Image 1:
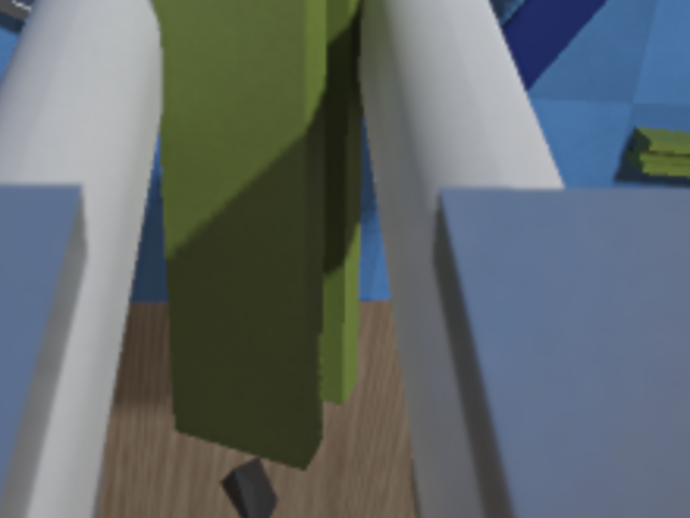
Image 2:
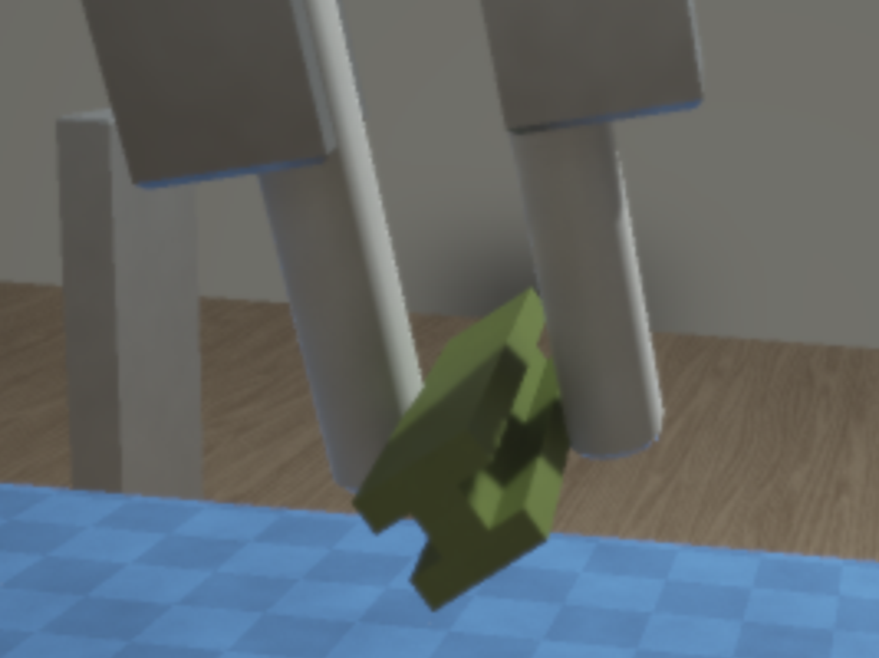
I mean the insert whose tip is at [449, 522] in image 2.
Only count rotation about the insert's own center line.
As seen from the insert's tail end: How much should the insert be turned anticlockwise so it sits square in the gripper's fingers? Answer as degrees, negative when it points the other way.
24.4
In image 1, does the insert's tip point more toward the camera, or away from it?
away
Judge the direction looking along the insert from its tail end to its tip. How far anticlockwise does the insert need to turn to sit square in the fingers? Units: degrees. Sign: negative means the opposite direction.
24.4
